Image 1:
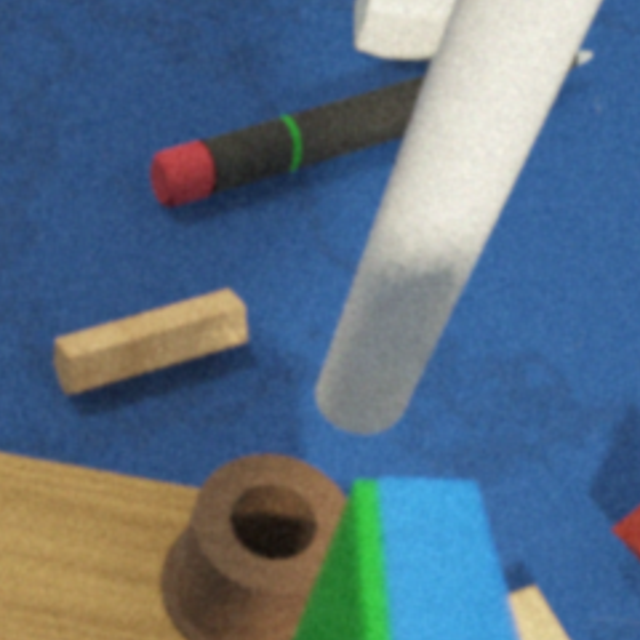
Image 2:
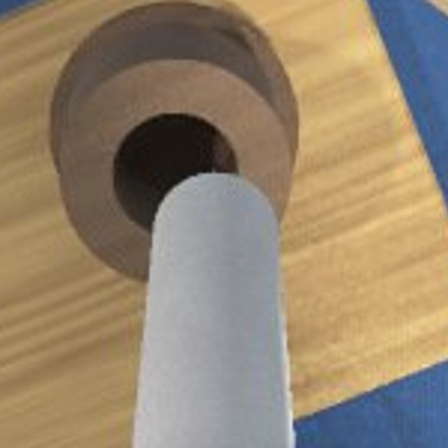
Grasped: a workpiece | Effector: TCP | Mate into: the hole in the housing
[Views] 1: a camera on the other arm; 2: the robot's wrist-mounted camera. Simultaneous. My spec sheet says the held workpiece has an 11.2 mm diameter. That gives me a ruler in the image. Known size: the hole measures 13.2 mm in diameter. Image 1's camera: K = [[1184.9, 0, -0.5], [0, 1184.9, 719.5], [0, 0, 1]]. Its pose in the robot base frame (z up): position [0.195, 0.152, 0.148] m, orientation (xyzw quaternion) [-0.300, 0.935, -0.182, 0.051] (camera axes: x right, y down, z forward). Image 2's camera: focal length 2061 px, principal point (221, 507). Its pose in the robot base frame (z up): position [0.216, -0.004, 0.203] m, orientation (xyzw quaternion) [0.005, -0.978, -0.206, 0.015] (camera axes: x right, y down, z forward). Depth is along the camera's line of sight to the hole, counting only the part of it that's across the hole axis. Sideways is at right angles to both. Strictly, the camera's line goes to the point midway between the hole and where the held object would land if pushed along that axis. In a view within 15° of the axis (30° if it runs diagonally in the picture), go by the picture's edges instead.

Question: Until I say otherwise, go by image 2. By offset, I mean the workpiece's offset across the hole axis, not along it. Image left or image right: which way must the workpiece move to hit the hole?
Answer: Image left

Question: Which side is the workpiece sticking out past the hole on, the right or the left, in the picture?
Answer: right

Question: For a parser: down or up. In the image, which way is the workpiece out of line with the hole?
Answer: up

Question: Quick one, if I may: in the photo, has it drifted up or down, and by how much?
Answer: Up, 2.6 mm

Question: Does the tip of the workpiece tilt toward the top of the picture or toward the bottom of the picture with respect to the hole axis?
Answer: Up

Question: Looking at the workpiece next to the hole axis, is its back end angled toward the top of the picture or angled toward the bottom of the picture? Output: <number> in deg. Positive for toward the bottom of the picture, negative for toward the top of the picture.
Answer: +2

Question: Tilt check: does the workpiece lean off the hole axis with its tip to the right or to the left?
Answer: Right

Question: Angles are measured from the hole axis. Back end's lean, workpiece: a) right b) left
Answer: b

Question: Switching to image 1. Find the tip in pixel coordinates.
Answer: (360, 396)

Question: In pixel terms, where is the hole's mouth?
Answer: (273, 521)

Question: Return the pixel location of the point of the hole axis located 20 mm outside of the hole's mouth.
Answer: (307, 443)

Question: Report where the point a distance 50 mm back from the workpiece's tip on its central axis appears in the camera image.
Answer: (505, 48)

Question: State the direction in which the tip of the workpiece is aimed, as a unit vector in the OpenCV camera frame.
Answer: [0.03, 0.36, 0.93]

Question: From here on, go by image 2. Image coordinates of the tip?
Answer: (215, 232)

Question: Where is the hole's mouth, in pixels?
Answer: (175, 175)

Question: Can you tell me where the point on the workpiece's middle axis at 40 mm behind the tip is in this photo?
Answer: (214, 407)

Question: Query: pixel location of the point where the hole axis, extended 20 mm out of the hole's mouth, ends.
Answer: (177, 229)

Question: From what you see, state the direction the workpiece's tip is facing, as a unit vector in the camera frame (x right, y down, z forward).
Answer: [0.00, -0.44, 0.90]

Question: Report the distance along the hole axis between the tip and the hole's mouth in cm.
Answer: 3.00 cm

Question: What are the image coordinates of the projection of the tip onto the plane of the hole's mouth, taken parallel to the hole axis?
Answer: (208, 151)

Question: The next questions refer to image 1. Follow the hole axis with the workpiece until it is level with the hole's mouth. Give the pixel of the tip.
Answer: (301, 520)
